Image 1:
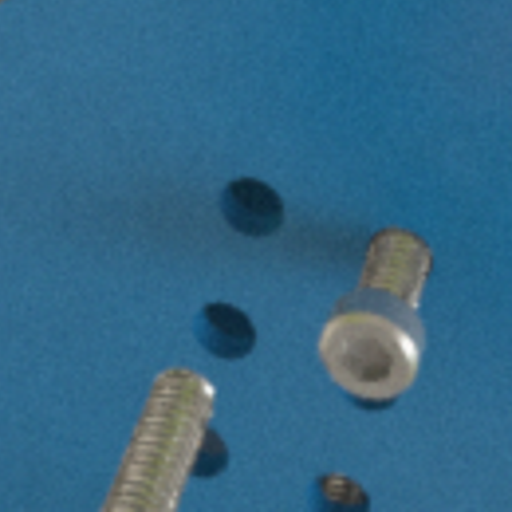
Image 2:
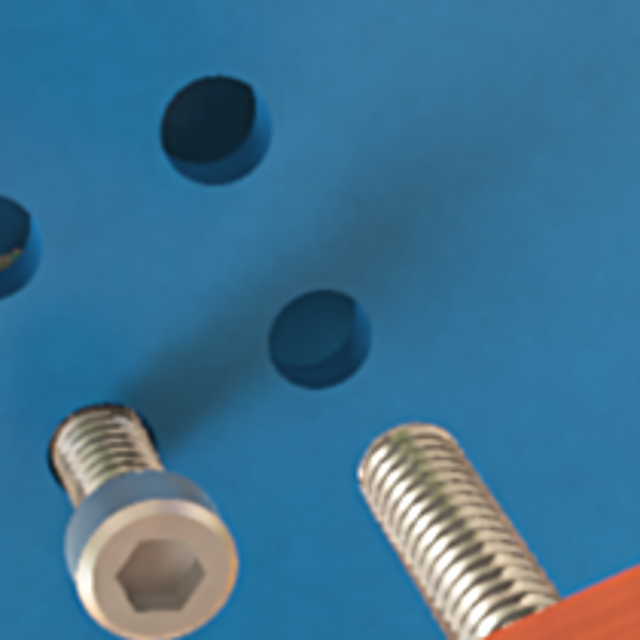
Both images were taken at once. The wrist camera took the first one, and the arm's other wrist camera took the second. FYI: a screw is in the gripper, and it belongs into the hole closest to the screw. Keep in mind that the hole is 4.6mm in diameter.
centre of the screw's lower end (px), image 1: (184, 393)
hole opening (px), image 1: (251, 207)
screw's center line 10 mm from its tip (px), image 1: (143, 498)
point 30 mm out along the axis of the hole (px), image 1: (128, 493)
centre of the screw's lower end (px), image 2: (409, 468)
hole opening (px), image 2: (320, 340)
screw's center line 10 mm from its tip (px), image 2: (490, 596)
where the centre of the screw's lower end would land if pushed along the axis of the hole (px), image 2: (290, 296)
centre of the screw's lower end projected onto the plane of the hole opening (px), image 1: (249, 239)
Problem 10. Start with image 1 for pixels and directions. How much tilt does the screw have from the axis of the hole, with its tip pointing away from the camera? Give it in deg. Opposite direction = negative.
1
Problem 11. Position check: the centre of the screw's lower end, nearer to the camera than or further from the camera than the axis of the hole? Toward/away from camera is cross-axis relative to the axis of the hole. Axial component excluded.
further
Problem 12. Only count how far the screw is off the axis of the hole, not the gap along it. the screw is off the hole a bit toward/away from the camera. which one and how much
away, 2.4 mm
